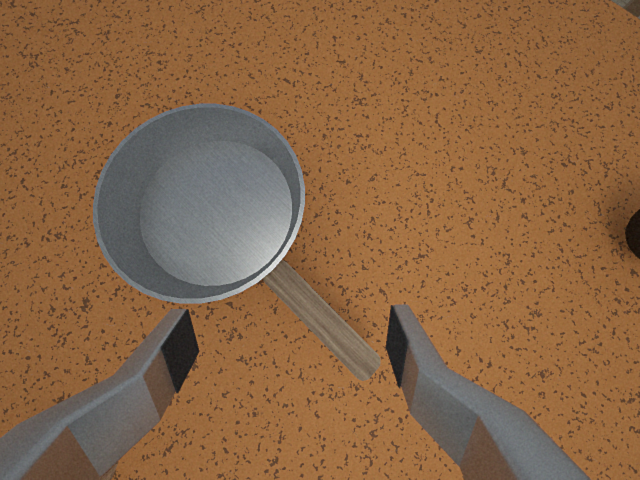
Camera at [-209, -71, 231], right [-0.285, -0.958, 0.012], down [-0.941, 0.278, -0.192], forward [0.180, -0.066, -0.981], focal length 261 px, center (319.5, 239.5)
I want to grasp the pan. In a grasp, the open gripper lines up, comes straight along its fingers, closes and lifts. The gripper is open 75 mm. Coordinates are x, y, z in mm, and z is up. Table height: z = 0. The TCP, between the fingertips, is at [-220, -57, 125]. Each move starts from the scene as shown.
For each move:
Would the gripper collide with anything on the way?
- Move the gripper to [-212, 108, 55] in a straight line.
No
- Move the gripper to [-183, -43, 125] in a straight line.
No
